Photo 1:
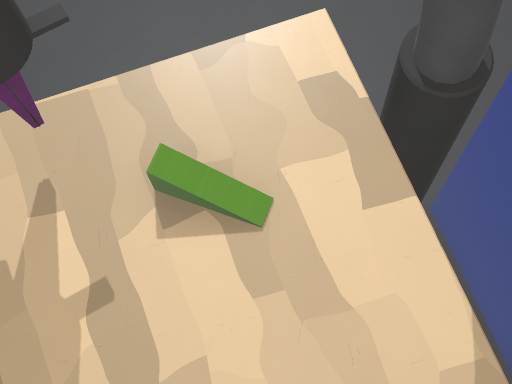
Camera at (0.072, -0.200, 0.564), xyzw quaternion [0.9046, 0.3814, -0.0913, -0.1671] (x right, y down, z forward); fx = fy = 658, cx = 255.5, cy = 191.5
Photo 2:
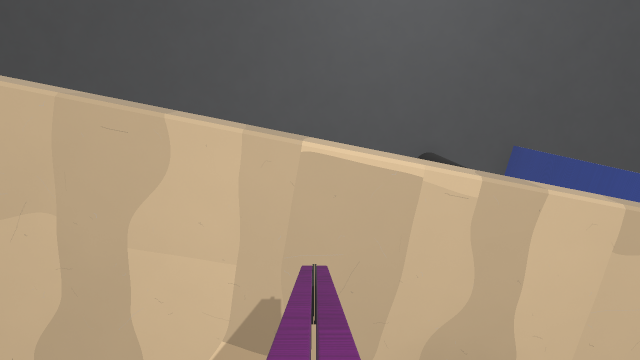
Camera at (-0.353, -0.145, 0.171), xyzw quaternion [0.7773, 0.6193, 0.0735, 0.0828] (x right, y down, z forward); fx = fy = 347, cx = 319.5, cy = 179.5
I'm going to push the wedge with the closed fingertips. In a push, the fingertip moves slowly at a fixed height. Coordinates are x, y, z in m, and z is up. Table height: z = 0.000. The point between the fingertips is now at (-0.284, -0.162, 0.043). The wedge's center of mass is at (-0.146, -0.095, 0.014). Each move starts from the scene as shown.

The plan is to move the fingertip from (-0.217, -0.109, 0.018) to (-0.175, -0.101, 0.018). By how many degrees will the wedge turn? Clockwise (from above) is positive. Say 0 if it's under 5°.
0

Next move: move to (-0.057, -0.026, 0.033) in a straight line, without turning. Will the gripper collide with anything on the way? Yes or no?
Yes

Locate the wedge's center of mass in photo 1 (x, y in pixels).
(196, 183)

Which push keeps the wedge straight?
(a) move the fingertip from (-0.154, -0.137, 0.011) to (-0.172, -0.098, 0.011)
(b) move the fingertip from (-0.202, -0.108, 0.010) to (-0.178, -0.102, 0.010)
(b)

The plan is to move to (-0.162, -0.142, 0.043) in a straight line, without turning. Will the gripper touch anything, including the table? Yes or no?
No

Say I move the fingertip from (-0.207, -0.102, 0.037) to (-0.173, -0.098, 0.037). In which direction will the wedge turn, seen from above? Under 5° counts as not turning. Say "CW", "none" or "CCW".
none

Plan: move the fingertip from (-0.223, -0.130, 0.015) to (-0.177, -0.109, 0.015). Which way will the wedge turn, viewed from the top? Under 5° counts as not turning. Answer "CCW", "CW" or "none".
none

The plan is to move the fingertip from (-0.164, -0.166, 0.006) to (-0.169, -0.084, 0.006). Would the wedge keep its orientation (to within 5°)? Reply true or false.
false

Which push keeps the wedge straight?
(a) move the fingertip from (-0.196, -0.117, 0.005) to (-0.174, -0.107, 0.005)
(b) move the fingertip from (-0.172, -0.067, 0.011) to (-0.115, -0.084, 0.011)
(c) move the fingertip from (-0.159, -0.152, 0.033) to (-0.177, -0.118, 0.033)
(a)

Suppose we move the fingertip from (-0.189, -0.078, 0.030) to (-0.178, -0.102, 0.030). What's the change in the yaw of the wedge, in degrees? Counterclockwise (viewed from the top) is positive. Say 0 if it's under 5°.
16

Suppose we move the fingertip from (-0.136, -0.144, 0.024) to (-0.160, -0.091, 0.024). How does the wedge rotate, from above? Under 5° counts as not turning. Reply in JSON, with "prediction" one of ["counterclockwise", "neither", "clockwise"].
{"prediction": "clockwise"}

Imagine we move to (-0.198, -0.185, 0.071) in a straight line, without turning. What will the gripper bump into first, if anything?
Nothing

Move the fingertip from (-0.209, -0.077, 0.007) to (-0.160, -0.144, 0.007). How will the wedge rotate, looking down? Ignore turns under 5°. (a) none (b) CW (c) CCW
c
